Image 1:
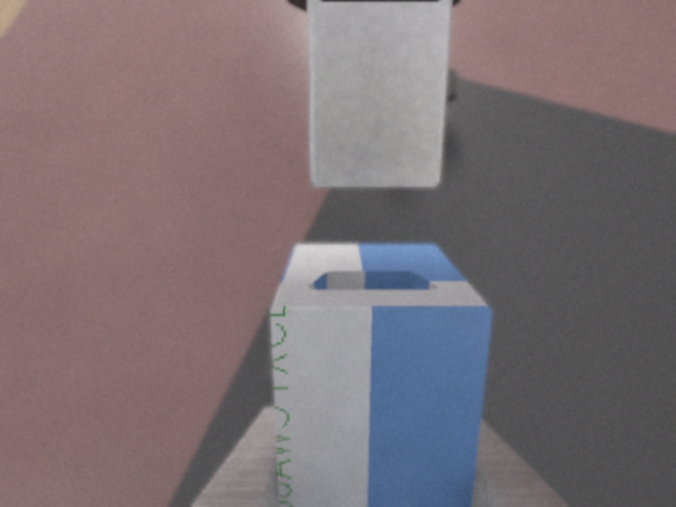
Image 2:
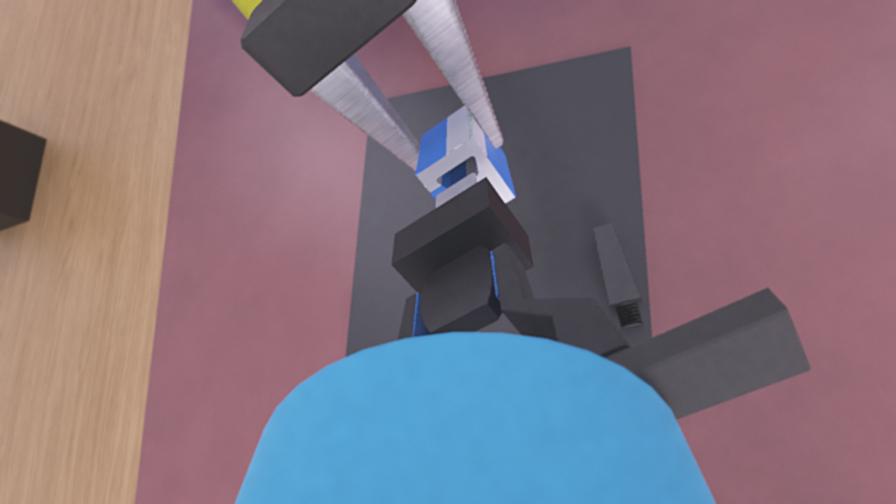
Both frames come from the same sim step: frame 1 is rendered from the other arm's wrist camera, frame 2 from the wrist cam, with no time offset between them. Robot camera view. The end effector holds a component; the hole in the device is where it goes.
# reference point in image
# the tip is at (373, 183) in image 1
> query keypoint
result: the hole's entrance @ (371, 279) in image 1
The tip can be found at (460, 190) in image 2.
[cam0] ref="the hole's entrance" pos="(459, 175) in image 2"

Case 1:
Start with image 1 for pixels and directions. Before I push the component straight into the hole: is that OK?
Yes. It's lined up and straight, so slide it straight in.
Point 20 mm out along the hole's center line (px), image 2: (460, 195)
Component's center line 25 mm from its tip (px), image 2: (461, 220)
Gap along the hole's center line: 15.9 mm
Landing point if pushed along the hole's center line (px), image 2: (459, 175)
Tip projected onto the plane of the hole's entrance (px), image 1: (371, 279)
